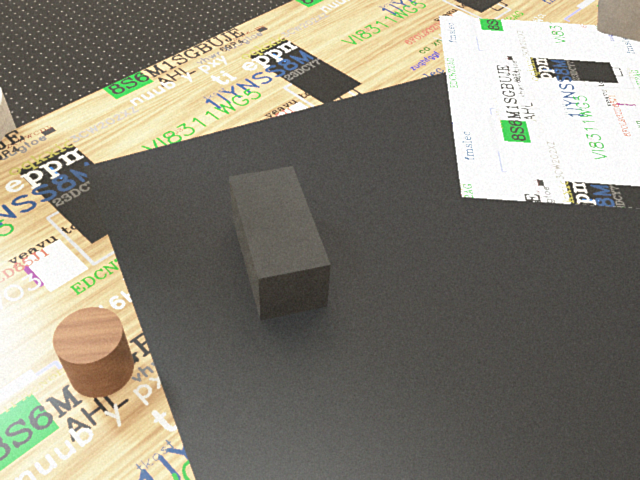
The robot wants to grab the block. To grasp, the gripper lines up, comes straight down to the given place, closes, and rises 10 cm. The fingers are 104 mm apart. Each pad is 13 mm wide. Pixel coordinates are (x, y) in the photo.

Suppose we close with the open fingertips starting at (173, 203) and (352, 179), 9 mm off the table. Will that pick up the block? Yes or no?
Yes
